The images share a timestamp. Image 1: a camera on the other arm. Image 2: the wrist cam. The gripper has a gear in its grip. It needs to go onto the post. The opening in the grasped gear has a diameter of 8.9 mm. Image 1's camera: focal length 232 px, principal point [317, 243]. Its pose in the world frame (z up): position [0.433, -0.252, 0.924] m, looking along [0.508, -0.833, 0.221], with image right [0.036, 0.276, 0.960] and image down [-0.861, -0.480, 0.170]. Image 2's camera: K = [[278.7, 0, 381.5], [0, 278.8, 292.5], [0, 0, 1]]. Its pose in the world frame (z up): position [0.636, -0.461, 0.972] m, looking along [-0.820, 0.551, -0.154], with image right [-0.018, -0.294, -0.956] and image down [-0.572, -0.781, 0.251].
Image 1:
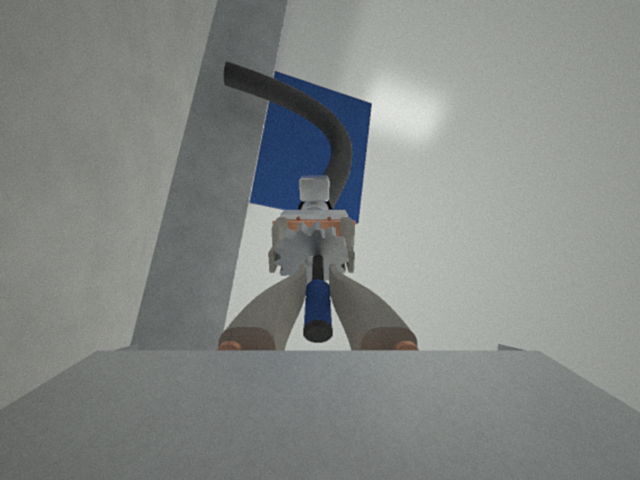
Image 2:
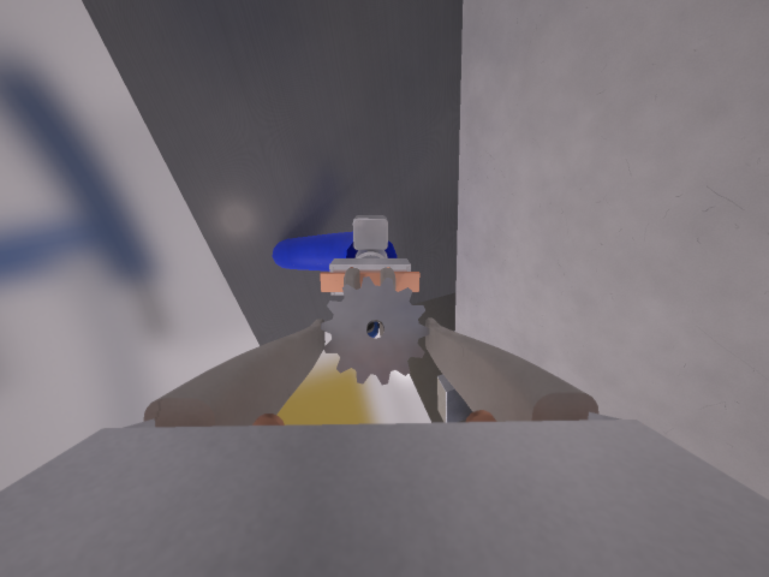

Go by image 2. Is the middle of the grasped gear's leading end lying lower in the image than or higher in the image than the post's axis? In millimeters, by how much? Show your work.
Leading end at [375, 330], post at [366, 323]
Gap along the axis ≈ 1.5 mm
Pushed straight on, it lands at [375, 330]
Its miss has a component of 6.8 px toward the bottom of the picture
Scale that way ≈ 1.9 px/mm
Offset = 6.8 / 1.9 = 3.6 mm
Final answer: 3.6 mm lower
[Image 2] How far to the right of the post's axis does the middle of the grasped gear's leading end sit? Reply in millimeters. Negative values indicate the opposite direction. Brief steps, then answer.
Leading end at [375, 330], post at [366, 323]
Gap along the axis ≈ 1.5 mm
Pushed straight on, it lands at [375, 330]
Its miss has a component of 8.6 px to the right
Scale that way ≈ 1.89 px/mm
Offset = 8.6 / 1.89 = 4.6 mm
Final answer: 4.6
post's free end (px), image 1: [317, 258]
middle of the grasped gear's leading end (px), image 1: [311, 261]
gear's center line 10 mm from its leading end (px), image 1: [311, 252]
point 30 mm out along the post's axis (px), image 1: [317, 235]
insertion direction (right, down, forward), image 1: [0.00, 0.57, -0.82]
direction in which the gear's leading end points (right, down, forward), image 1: [0.00, 0.57, -0.82]
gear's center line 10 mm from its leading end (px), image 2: [375, 329]
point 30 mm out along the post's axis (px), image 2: [364, 318]
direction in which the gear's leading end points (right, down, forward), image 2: [-0.02, 0.18, 0.98]
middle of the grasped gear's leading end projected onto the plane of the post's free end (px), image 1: [311, 262]
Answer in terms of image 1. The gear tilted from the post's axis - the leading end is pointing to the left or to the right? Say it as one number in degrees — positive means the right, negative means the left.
0
